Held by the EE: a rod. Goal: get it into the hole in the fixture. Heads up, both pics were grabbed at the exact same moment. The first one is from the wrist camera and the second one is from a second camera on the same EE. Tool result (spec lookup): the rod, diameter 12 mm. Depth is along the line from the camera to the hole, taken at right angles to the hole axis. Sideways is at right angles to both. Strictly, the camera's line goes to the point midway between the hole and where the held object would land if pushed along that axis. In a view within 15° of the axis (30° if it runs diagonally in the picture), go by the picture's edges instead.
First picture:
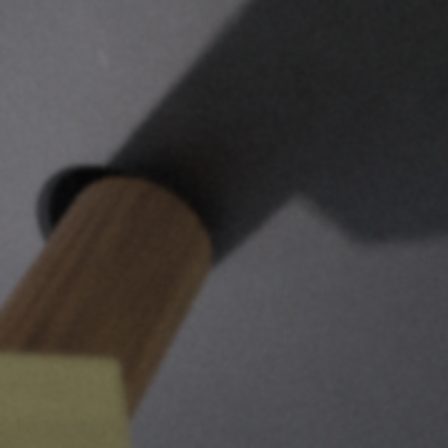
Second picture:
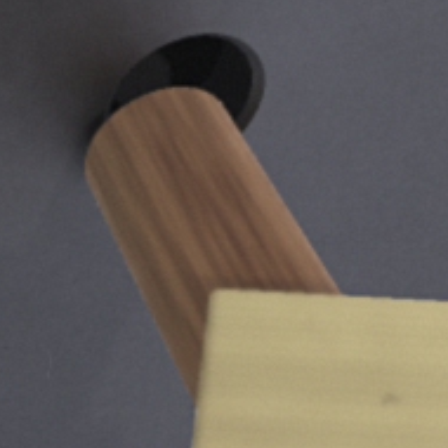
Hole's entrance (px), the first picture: (110, 233)
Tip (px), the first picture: (140, 240)
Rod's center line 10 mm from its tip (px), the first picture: (92, 318)
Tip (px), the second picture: (158, 148)
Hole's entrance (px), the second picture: (186, 104)
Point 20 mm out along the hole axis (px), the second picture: (295, 283)
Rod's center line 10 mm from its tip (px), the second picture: (207, 237)
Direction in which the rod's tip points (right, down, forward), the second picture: [-0.45, -0.52, 0.73]
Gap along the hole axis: 2 mm
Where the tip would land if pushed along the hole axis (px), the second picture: (150, 134)
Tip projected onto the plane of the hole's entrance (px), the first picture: (148, 228)
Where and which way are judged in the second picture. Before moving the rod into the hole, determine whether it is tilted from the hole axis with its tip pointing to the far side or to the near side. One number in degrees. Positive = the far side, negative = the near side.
-1
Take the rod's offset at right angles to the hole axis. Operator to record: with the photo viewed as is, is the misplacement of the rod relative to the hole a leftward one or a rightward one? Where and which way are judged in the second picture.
Leftward
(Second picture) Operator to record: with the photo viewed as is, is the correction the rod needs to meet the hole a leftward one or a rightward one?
Rightward
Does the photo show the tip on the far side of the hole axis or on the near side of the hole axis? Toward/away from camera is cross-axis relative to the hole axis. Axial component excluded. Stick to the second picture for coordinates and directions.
Far side
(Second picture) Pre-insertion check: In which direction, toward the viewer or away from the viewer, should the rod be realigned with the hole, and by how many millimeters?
Toward the viewer, 1 mm
